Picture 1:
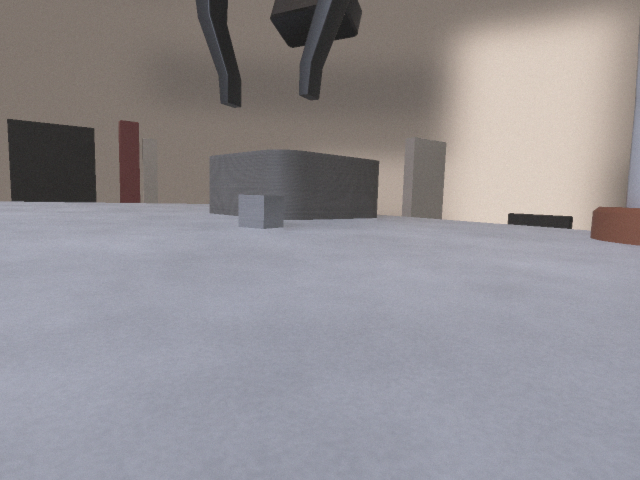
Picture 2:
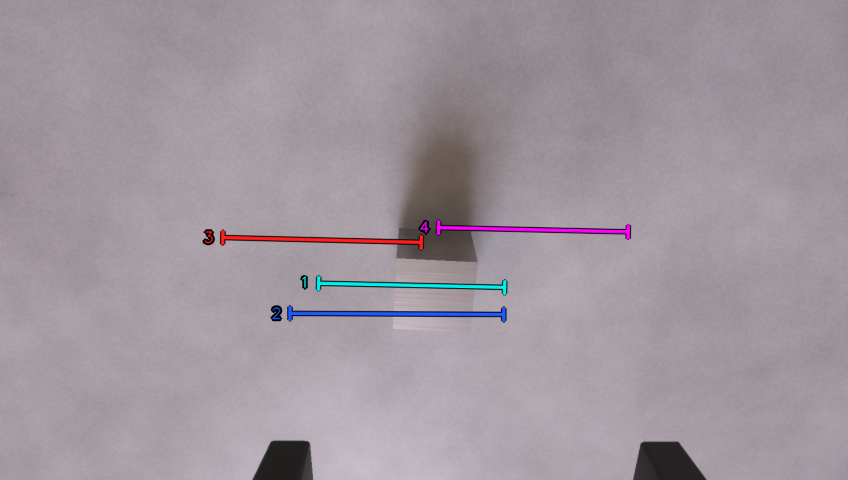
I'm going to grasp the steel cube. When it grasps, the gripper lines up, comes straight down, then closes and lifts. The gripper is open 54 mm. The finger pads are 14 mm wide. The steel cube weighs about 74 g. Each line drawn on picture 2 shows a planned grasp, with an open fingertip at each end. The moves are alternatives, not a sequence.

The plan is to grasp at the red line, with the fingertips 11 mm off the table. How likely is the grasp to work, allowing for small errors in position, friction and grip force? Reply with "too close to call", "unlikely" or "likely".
unlikely

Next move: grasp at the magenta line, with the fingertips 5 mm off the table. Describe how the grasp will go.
A finger hits the steel cube on the way in.

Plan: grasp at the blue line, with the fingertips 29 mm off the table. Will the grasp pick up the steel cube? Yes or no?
No
